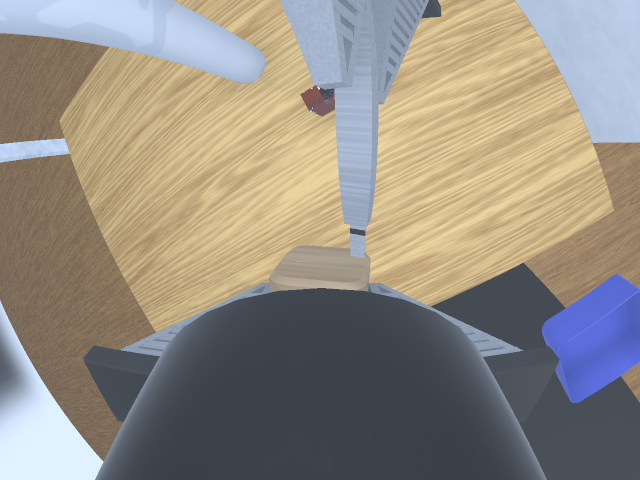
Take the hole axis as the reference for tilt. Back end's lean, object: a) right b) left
b
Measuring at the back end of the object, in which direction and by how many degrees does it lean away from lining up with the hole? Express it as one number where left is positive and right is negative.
+3°
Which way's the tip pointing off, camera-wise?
Away from the camera.
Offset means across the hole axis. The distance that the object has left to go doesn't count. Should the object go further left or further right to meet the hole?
left
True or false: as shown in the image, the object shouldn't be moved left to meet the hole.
False
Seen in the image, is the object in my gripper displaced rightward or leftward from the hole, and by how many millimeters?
Rightward, 17.7 mm
